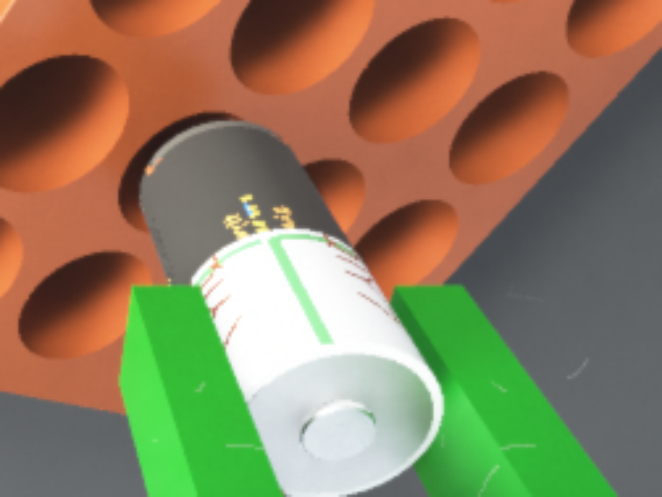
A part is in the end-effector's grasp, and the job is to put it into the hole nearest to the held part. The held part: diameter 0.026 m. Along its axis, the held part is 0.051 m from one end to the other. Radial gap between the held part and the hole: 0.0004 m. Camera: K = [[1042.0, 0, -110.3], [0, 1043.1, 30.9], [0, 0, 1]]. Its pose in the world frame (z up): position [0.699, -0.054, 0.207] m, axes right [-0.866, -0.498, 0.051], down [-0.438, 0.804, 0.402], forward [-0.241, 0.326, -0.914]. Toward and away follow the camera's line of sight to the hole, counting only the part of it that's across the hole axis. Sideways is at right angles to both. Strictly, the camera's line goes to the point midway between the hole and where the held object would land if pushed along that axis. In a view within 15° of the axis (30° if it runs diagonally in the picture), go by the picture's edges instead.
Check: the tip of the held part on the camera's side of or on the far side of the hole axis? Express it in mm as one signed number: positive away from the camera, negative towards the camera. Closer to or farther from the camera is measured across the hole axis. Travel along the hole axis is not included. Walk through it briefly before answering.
Leading end at (218, 186), hole at (188, 175)
Gap along the axis ≈ 8.6 mm
Pushed straight in, it lands at (191, 155)
Its miss has a component of 13.6 px towards the camera
Scale that way ≈ 3.82 px/mm
Offset = 13.6 / 3.82 = 3.6 mm
Final answer: -3.6

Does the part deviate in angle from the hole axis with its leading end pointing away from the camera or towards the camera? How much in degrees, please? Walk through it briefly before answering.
If it were straight, the part would be seen about 53° from end-on
It's seen about 39° from end-on
Its rear end leans 53 - 39 = 14° towards the camera, so its leading end points away from the camera
Final answer: 14 deg away

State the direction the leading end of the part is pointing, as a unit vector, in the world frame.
[-0.02, -0.07, -1.00]

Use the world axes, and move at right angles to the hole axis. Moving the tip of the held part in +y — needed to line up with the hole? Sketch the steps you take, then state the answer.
Move right ≈ -2.6 mm, along [-0.34, -0.94, -0.10]
Move away from the camera ≈ 3.6 mm, along [-0.90, 0.35, -0.26]
y: -2.6 × -0.94 + 3.6 × 0.35 = 3.7 mm
Final answer: yes

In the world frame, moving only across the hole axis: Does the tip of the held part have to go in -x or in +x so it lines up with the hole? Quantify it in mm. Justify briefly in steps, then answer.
Move right ≈ -2.6 mm, along [-0.34, -0.94, -0.10]
Move away from the camera ≈ 3.6 mm, along [-0.90, 0.35, -0.26]
x: -2.6 × -0.34 + 3.6 × -0.9 = -2.4 mm
Final answer: 2.4 mm -x

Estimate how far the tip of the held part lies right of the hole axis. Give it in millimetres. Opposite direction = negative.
2.6

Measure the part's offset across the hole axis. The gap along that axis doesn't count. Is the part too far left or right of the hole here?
right

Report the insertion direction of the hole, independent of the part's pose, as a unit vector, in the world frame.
[0.28, 0.00, -0.96]

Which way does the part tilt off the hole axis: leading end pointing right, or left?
right

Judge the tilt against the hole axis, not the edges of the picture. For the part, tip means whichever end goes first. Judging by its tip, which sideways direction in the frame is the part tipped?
Right

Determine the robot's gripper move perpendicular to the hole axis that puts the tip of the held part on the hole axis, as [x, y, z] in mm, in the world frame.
[-2.3, 3.7, -0.7]
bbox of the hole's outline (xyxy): [118, 111, 256, 234]
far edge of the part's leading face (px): (257, 237)
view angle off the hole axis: 51 deg
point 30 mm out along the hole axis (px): (292, 299)
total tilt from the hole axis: 18 deg
